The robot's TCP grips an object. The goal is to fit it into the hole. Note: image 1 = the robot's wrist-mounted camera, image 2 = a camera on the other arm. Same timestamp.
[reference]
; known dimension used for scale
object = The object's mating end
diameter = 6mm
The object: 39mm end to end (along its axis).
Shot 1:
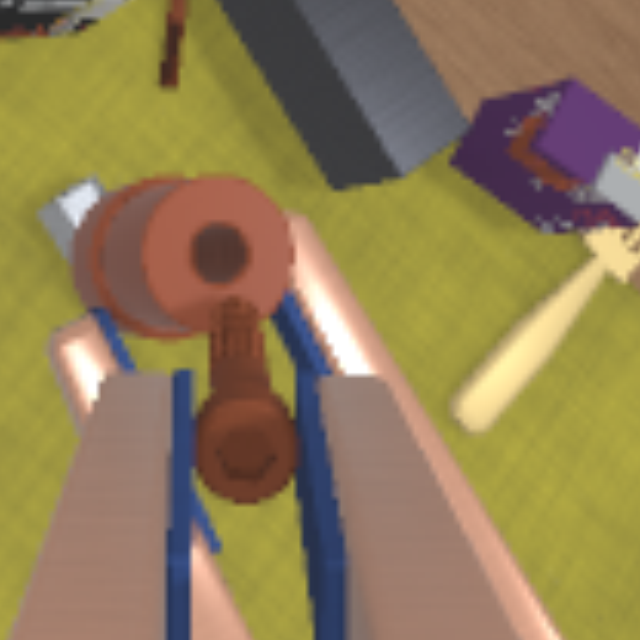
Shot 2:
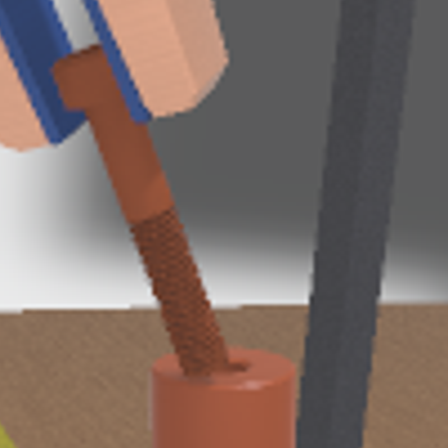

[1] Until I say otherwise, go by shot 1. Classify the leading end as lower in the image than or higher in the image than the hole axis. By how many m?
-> 0.0073 m lower
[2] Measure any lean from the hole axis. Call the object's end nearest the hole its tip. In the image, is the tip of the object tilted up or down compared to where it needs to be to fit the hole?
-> up
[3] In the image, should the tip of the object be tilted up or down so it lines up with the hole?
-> down
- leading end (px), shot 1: [235, 321]
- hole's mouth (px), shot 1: [219, 254]
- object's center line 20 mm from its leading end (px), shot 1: [240, 381]
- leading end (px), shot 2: [206, 366]
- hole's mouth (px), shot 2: [223, 364]
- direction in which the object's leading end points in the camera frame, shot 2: [0.33, 0.90, 0.30]
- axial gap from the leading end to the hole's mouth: 0.0018 m
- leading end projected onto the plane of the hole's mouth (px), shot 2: [206, 381]
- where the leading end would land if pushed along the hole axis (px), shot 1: [231, 320]
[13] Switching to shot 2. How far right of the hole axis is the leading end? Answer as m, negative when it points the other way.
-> -0.0020
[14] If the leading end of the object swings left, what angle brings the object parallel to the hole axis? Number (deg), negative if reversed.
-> 18.7
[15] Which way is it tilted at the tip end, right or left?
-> right
